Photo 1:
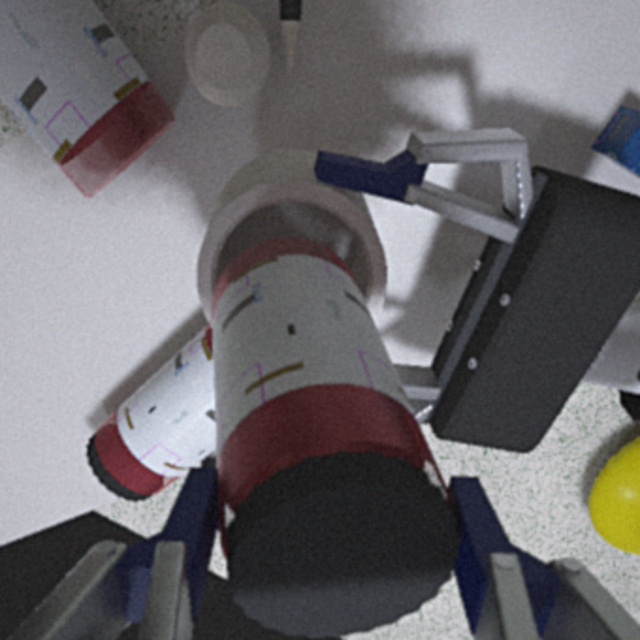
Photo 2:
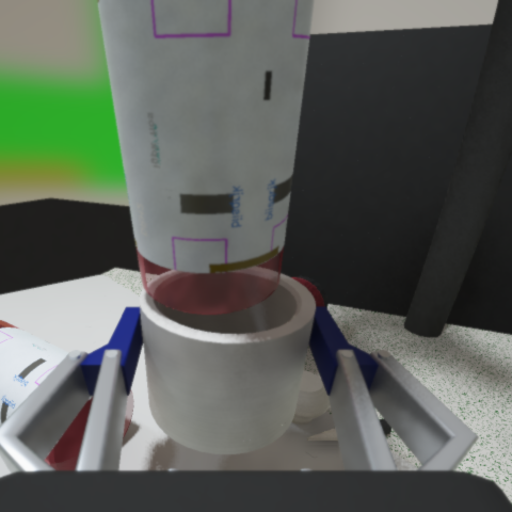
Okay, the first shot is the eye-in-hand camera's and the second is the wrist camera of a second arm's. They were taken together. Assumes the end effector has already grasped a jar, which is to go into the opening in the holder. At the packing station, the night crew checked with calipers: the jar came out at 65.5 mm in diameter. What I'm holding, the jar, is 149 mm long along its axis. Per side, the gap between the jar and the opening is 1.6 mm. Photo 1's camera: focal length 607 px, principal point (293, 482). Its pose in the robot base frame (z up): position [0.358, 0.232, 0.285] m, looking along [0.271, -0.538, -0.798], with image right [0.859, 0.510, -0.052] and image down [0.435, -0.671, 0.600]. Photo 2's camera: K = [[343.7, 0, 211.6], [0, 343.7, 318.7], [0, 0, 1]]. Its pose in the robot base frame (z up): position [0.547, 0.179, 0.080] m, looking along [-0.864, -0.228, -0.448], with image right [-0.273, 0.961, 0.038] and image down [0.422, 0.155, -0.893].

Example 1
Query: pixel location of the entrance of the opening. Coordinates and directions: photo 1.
(292, 284)

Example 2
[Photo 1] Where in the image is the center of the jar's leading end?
(286, 309)

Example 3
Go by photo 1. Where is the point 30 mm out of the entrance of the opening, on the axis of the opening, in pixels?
(292, 311)

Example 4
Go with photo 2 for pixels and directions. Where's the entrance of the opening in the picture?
(227, 294)

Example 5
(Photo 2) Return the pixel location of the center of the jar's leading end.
(210, 276)

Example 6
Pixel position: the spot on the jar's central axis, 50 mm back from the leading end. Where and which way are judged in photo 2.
(208, 166)

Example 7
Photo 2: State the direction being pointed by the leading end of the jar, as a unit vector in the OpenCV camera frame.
[0.01, 0.80, 0.60]

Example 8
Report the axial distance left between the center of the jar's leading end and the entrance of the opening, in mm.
9 mm

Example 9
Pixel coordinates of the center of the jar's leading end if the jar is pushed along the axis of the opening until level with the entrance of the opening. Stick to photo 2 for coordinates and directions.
(210, 293)

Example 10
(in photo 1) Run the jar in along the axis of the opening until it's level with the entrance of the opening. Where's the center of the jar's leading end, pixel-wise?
(286, 301)

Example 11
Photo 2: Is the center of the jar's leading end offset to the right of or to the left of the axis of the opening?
Left

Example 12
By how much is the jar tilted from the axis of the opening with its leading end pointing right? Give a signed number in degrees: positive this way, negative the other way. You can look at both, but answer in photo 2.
+2

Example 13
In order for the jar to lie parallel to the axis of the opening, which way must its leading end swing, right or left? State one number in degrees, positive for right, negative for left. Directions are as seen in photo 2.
-2

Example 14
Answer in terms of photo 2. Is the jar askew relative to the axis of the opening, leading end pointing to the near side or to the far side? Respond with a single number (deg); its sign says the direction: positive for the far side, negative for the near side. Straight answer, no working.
+7

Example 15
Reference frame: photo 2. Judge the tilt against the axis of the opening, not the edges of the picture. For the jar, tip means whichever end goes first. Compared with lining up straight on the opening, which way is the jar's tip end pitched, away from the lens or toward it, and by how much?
Away from the lens, 7°

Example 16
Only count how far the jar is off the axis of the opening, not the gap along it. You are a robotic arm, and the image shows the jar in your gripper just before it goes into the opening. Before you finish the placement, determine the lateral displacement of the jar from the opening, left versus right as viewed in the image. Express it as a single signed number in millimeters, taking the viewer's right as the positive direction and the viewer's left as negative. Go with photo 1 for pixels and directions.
-3 mm

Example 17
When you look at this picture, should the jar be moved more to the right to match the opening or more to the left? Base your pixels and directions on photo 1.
right

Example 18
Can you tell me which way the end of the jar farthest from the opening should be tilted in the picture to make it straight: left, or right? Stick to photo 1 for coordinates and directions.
Left

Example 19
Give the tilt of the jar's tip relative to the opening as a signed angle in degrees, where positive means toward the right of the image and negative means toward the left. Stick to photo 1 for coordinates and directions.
-6°
